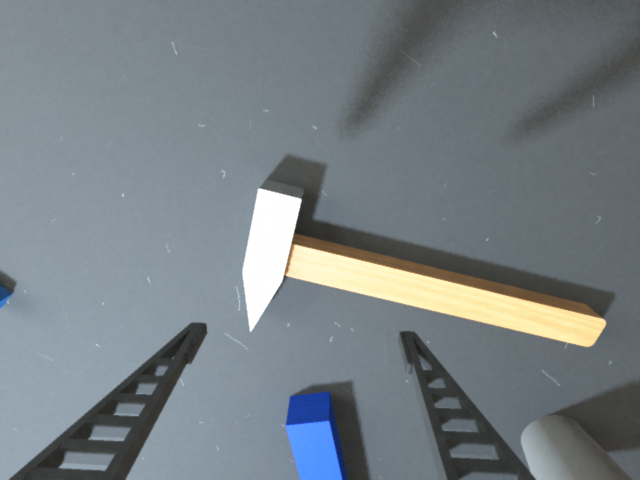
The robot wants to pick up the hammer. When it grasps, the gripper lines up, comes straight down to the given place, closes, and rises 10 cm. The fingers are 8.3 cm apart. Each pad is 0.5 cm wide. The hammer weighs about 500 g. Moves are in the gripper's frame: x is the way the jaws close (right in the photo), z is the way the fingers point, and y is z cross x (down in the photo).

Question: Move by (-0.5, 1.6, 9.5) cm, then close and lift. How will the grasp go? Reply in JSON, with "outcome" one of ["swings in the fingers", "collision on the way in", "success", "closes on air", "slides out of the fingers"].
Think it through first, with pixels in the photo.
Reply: Open fingertips: (244, 266) and (366, 271)
Their height above the table: 1.8 cm
Way in: a finger hits the hammer at (369, 269).
Answer: {"outcome": "collision on the way in"}

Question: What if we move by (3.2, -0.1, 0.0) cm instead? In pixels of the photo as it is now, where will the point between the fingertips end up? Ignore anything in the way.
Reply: (376, 333)

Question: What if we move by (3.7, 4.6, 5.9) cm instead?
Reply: (368, 340)
